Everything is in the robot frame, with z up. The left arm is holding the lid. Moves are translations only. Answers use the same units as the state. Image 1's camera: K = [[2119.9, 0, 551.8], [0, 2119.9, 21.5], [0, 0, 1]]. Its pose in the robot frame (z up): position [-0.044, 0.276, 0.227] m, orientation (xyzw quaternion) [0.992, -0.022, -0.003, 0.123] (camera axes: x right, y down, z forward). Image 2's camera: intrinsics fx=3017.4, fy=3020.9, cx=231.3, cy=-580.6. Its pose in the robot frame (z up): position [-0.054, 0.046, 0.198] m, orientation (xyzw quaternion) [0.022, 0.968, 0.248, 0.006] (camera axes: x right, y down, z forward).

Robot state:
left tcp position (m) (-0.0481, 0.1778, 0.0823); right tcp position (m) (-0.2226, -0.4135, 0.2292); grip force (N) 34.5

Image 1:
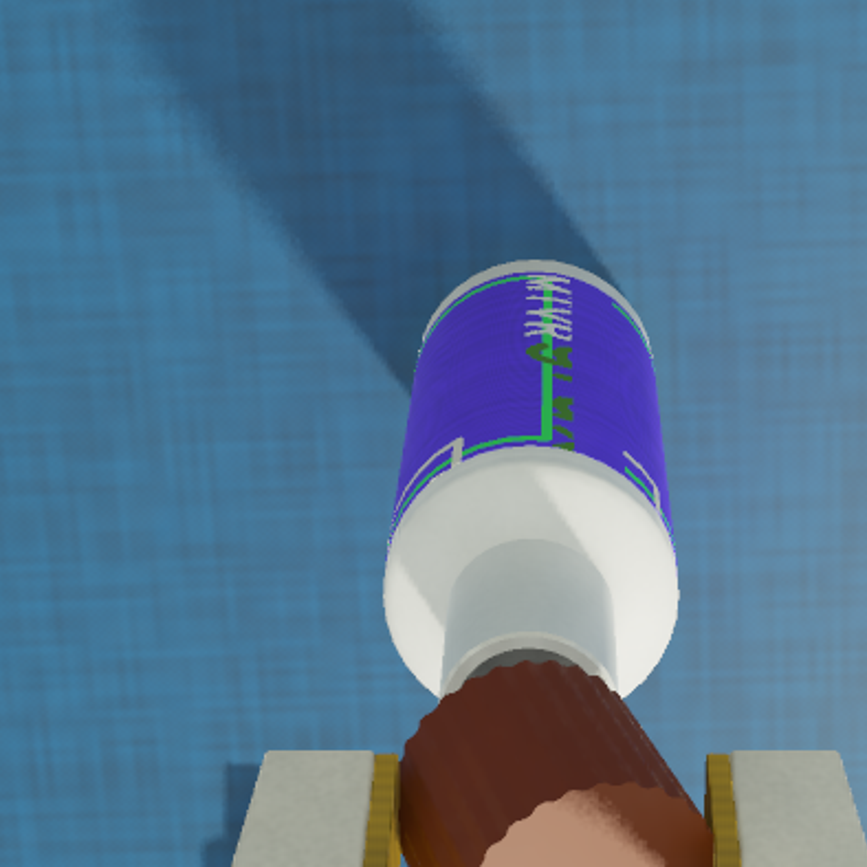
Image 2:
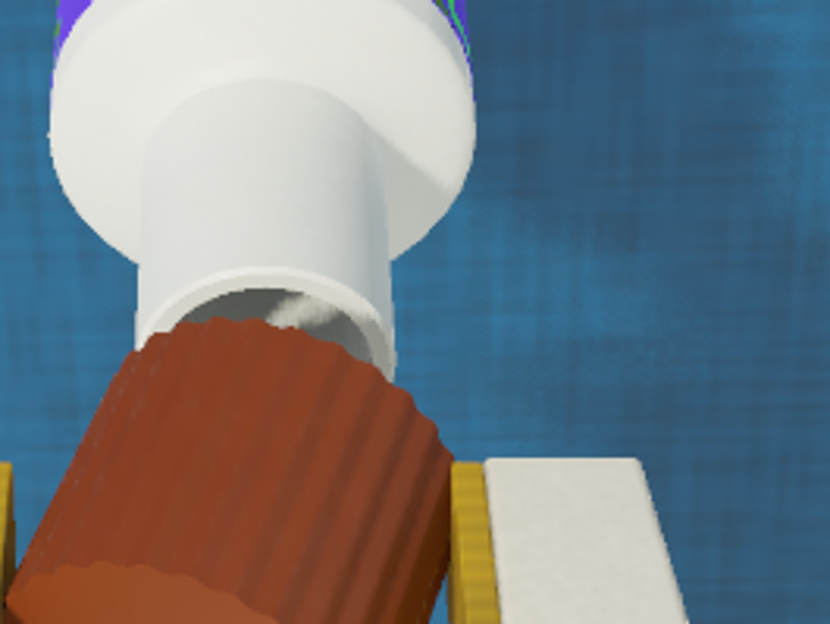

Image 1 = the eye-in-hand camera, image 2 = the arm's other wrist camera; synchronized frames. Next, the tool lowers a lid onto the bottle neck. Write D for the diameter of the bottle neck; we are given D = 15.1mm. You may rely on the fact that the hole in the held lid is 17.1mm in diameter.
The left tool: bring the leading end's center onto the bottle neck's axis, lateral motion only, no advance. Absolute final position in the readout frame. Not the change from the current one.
(-0.0472, 0.1786, 0.0823)

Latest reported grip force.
34.5 N
